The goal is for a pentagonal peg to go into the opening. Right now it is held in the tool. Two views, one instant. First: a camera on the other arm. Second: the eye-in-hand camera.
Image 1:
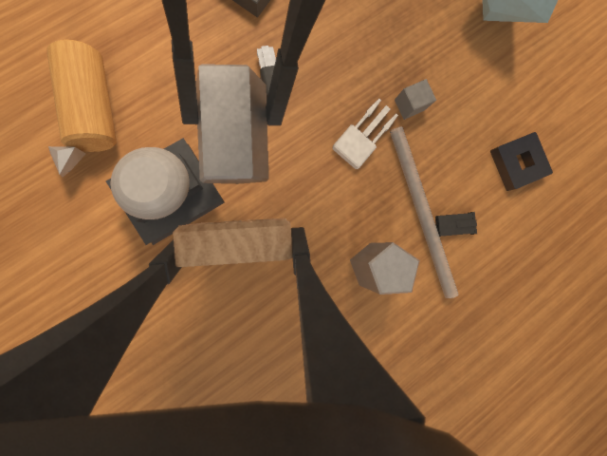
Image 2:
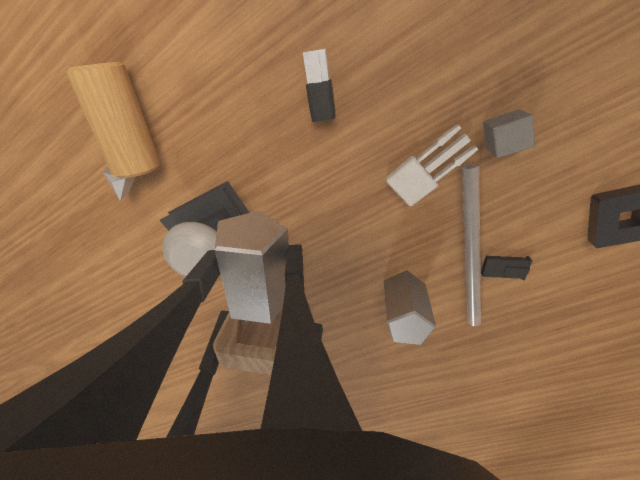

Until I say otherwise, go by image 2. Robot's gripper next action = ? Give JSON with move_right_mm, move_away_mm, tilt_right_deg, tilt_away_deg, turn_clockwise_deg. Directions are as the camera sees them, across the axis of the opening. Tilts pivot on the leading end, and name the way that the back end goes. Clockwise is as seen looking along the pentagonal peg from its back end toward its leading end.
{"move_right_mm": 0.1, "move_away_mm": 0.0, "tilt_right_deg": -1, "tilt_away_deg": 1, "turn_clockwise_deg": 2}
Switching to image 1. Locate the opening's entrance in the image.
(236, 221)
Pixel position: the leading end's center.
(233, 181)
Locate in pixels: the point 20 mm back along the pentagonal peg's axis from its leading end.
(231, 136)
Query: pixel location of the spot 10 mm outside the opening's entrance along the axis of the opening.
(234, 199)
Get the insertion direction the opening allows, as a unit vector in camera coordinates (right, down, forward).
[0.06, 1.00, 0.05]
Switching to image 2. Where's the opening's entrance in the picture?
(263, 323)
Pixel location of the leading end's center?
(259, 301)
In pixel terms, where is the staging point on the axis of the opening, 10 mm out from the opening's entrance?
(261, 311)
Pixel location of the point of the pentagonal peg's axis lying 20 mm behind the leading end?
(255, 273)
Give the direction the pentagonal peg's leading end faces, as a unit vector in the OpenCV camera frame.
[-0.02, 0.78, 0.62]
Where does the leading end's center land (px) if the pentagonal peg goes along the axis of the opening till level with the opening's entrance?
(263, 323)
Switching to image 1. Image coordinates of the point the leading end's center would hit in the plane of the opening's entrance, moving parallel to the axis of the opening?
(236, 221)
